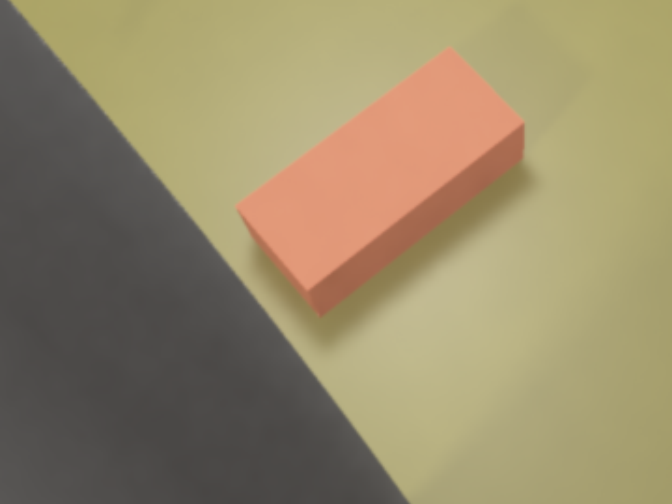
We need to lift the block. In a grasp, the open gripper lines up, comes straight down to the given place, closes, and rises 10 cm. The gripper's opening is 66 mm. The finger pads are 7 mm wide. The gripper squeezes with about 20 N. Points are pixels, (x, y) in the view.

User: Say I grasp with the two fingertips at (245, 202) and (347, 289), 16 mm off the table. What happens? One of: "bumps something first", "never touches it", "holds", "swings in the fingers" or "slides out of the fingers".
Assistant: holds
